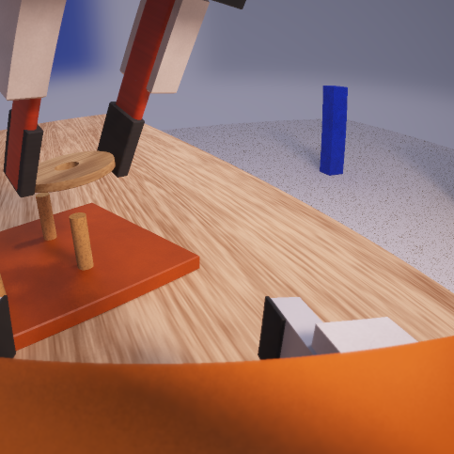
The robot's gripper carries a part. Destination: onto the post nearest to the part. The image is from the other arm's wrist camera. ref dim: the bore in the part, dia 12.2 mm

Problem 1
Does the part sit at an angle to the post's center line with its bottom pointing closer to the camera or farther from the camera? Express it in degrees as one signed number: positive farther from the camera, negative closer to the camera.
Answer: +2
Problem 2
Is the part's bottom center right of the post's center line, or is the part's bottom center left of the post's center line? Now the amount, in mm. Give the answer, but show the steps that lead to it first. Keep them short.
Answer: Bottom at [68, 173], post at [77, 215]
Gap along the axis ≈ 21.8 mm
Pushed straight on, it lands at [74, 215]
Its miss has a component of 2.9 px left
Scale that way ≈ 2.0 px/mm
Offset = 2.9 / 2.0 = 1.4 mm
Final answer: left, 1.4 mm
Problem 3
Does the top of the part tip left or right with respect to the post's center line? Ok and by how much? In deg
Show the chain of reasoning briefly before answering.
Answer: Bottom at [68, 173]
10 mm back along its center line: [63, 154]
If it were straight, that would be at [65, 153]
The difference has a component of 1.7 px left
At about 2.11 px/mm, that's 1.7 / 2.11 = 0.8 mm
Its top leans asin(0.8 / 10) = 5° that way, so its bottom points right
Final answer: left, 5°
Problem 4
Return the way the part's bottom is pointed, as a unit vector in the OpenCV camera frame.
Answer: [0.14, 0.87, 0.47]
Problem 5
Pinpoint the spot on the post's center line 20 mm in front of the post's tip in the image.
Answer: [71, 177]
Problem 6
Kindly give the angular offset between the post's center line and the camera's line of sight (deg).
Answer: 69°
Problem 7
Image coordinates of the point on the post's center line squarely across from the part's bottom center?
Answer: [71, 173]
